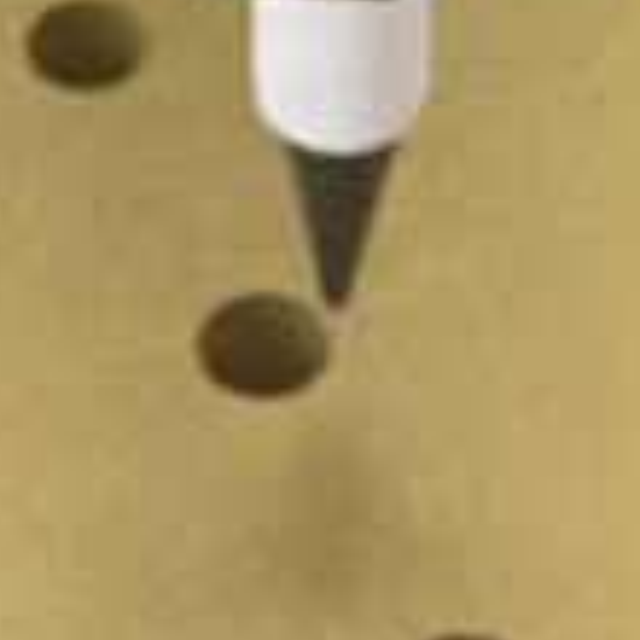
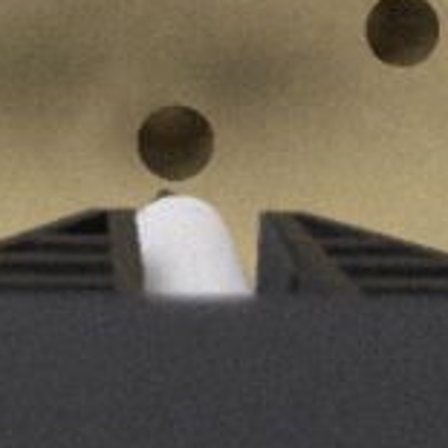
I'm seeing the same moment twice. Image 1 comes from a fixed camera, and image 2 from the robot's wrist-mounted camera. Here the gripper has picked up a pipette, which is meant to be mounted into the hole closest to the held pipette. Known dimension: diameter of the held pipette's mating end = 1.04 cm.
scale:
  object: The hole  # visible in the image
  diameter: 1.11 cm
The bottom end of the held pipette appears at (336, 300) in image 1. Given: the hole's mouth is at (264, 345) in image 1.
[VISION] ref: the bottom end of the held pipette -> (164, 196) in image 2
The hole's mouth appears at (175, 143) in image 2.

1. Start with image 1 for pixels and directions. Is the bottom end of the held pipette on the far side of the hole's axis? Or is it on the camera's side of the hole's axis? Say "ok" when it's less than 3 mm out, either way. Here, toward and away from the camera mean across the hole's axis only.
ok
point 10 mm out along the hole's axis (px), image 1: (262, 267)
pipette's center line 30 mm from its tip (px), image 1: (343, 40)
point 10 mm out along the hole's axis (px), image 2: (181, 156)
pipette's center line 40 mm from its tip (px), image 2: (189, 285)
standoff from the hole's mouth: 9 mm
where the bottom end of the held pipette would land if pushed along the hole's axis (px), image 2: (160, 183)
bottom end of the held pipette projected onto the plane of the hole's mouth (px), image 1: (335, 368)
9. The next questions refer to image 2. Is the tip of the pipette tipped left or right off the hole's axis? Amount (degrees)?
right, 0.2°
